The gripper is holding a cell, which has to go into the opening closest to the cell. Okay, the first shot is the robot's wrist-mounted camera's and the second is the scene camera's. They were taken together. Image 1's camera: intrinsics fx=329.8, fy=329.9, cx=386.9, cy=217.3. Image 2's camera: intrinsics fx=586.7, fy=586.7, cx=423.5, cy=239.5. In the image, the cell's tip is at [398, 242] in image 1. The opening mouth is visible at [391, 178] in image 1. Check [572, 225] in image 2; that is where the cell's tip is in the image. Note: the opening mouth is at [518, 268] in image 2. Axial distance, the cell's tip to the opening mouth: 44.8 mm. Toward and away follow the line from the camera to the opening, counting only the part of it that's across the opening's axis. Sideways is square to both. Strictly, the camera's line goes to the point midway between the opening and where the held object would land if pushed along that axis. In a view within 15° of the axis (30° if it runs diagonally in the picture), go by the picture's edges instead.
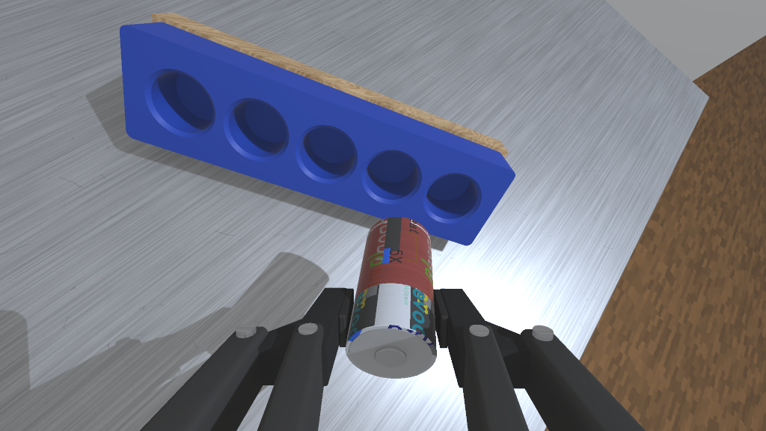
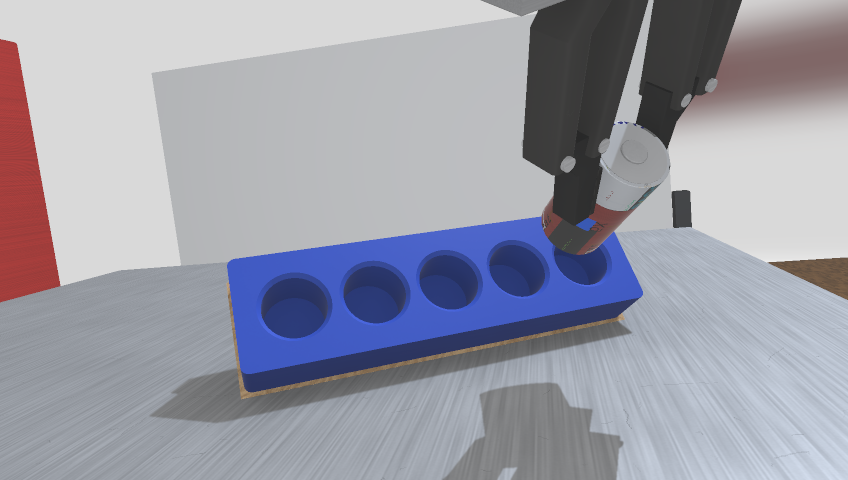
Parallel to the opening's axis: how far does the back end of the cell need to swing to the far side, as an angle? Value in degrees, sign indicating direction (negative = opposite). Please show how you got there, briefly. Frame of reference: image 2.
If it were straight, the cell would be seen about 41° from end-on
It's seen about 37° from end-on
Its back end leans 41 - 37 = 4° to the near side, so its tip points to the far side
Final answer: +4
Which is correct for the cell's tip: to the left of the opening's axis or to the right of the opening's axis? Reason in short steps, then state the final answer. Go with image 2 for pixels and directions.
Tip at [572, 225], opening at [518, 268]
Gap along the axis ≈ 44.8 mm
Pushed straight in, it lands at [532, 276]
Its miss has a component of 15.8 px right
Scale that way ≈ 2.19 px/mm
Offset = 15.8 / 2.19 = 7.2 mm
Final answer: right
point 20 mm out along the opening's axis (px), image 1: [391, 197]
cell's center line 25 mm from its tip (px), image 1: [395, 288]
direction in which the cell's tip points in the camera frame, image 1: [0.07, -0.58, 0.81]
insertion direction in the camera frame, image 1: [0.02, -0.55, 0.84]
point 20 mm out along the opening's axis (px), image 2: [533, 247]
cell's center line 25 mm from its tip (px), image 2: [599, 193]
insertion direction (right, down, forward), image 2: [-0.20, 0.50, 0.84]
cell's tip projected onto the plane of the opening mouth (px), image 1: [397, 189]
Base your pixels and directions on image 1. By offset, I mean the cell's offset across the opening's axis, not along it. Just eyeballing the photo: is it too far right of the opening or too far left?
It's too far right.
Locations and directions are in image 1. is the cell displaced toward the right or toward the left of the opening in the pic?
toward the right
